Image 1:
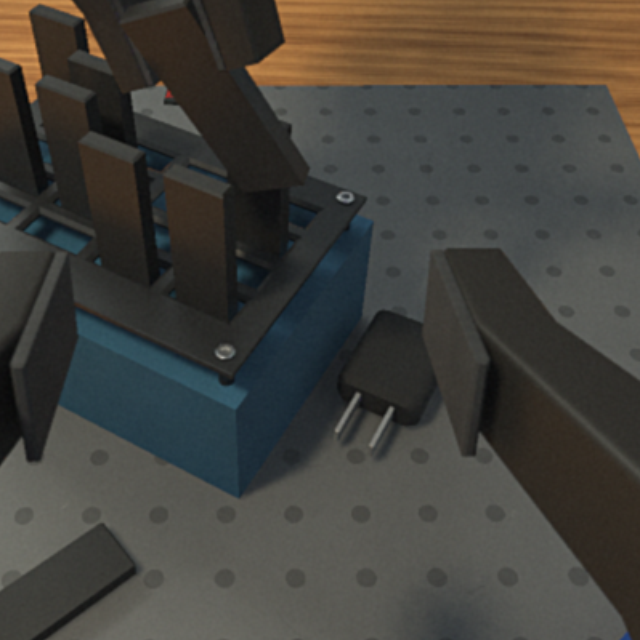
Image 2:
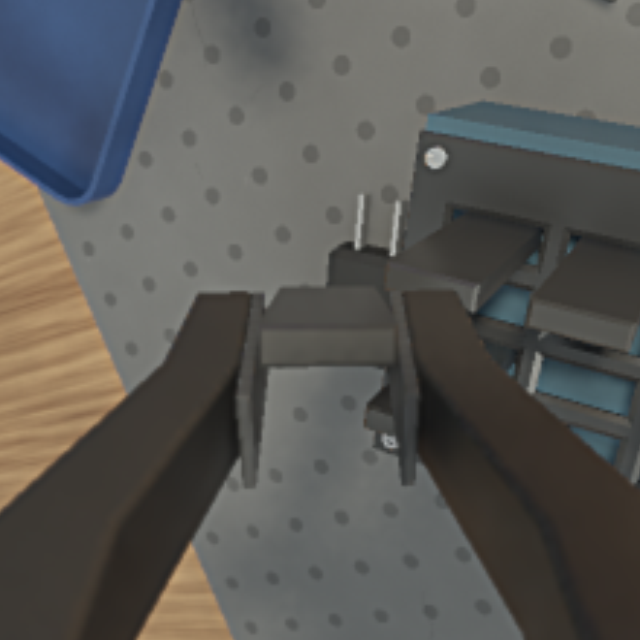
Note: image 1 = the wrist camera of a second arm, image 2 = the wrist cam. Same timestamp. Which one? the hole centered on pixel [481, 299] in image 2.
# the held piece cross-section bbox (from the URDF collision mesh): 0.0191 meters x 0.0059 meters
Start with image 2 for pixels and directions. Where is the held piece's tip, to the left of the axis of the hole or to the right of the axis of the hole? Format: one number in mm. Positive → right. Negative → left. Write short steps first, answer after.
Leading end at (327, 301), hole at (481, 299)
Gap along the axis ≈ 48.7 mm
Pushed straight in, it lands at (410, 249)
Its miss has a component of 72.6 px left
Scale that way ≈ 3.84 px/mm
Offset = 72.6 / 3.84 = 18.9 mm
=> -18.9
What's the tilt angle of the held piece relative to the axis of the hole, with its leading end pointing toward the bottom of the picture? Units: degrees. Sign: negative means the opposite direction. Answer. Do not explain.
11
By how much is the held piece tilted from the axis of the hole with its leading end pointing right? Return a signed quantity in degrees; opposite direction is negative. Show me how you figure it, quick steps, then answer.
Leading end at (327, 301)
50 mm back along its center line: (327, 336)
If it were straight, that would be at (185, 389)
The difference has a component of 126.3 px right
At about 5.92 px/mm, that's 126.3 / 5.92 = 21.3 mm
Its back end leans asin(21.3 / 50) = 25° that way, so its leading end points left
=> -25
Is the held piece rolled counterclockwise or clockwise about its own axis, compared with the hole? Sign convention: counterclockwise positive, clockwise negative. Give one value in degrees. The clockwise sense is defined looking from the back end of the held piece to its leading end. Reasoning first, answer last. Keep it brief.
Across its leading end, its midline runs from (284, 301) to (370, 300)
Matched to the hole, that would run from (284, 293) to (370, 308)
So it's rolled about 10° counterclockwise
=> 10
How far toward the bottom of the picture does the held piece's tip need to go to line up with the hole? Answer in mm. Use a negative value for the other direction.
10.8
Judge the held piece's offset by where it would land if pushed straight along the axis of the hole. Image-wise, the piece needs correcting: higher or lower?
Lower
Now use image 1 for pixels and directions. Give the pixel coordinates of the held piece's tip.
(277, 182)
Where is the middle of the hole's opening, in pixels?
(233, 264)
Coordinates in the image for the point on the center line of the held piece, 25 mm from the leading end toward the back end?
(230, 114)
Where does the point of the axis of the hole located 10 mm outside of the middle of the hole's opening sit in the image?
(232, 241)
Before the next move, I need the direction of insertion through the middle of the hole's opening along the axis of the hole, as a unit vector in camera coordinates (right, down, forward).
[0.00, 0.68, 0.74]
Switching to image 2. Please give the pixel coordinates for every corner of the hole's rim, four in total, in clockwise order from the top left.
(441, 270), (529, 292), (521, 328), (435, 305)
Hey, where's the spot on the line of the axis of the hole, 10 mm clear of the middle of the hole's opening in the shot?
(469, 310)
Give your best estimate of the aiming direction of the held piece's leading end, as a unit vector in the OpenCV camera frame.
[-0.02, -0.14, 0.99]
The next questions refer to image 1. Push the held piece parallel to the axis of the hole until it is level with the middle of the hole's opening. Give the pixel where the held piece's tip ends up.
(275, 304)
